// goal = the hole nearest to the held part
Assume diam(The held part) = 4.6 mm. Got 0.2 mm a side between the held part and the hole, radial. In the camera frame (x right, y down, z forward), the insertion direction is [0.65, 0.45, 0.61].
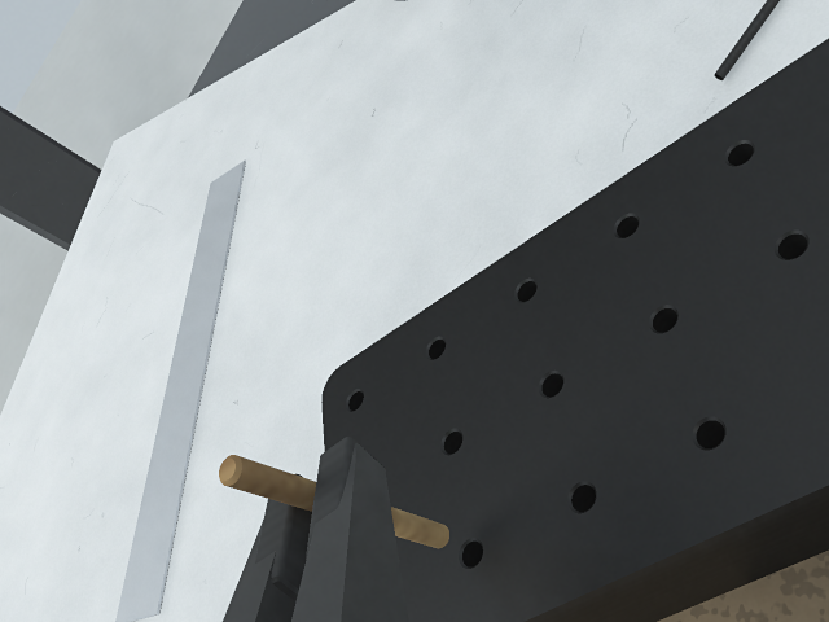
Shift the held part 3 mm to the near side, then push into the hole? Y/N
No. Swing the held part's back end 4° toward the top of the picture and 10° to the far side, pivoting on its tip. Then make that move, and slide it straight in.
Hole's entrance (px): [470, 553]
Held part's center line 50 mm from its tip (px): [256, 478]
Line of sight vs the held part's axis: 34°
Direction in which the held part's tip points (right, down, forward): [0.57, 0.35, 0.75]
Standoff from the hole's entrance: 6 mm
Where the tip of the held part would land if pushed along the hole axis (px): [462, 546]
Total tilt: 11°
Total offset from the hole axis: 3 mm
